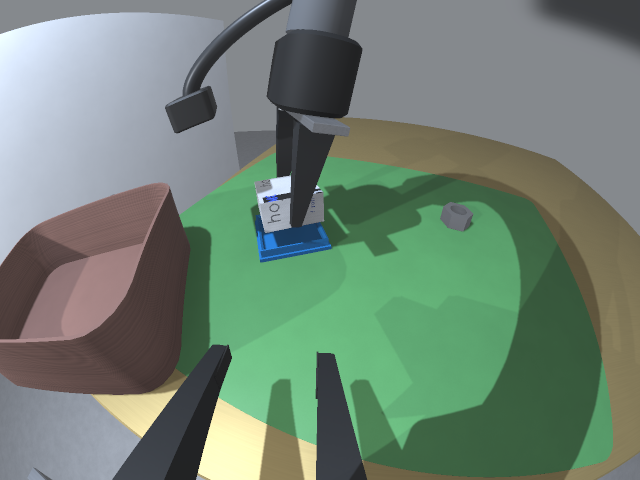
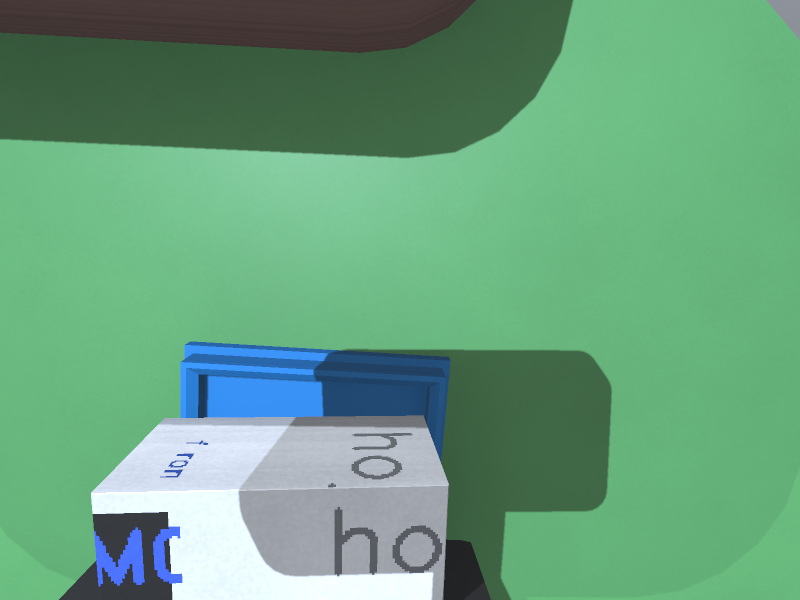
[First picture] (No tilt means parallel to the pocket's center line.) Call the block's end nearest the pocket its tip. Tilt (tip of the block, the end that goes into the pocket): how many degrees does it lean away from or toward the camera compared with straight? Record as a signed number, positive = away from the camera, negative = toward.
-3°
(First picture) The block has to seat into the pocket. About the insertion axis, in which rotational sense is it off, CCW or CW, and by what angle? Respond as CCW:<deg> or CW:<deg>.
CCW:3
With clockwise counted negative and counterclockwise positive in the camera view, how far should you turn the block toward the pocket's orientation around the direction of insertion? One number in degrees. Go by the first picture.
-3°
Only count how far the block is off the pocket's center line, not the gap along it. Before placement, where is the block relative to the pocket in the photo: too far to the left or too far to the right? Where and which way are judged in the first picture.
It's too far to the right.
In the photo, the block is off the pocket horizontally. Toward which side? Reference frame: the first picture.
The right side
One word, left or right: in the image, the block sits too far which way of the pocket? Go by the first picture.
right
